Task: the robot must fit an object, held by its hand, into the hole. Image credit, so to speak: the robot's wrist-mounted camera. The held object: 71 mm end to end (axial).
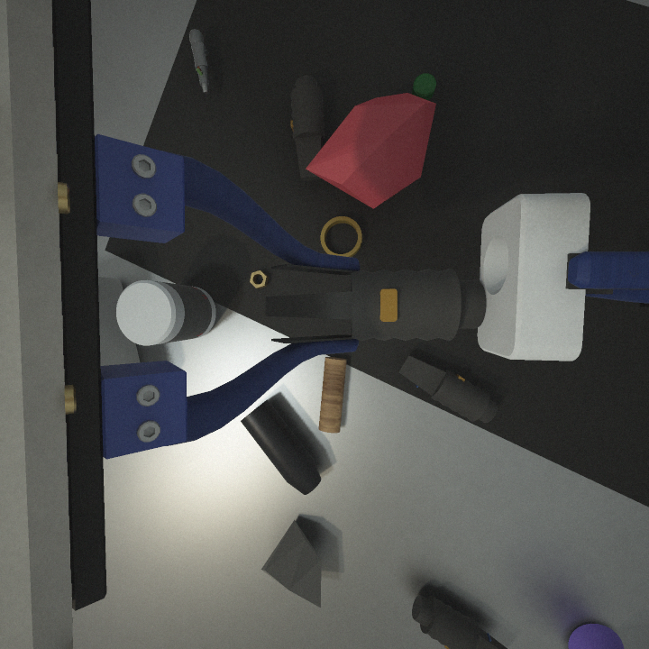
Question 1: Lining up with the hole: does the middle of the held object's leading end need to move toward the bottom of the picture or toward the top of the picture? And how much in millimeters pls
12 mm up

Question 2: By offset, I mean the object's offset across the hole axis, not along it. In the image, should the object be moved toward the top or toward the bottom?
Top

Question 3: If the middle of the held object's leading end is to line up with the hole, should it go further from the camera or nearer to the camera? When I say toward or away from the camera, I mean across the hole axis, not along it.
Nearer

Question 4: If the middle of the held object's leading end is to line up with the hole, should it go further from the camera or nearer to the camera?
Nearer

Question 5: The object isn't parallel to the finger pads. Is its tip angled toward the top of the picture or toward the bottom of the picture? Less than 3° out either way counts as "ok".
ok

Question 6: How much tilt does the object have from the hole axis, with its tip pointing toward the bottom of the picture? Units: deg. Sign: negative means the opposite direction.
-1

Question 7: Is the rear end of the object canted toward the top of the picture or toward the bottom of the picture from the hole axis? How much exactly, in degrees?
1° down
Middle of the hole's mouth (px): (494, 265)
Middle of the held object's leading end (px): (476, 304)
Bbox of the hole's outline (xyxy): [483, 235, 508, 294]
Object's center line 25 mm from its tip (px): (402, 305)
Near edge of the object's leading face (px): (486, 305)
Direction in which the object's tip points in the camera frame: [1.00, -0.01, -0.07]

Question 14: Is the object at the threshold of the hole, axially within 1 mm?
Yes
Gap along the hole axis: 0 mm
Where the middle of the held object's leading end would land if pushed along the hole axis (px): (477, 304)
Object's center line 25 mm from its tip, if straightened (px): (402, 303)
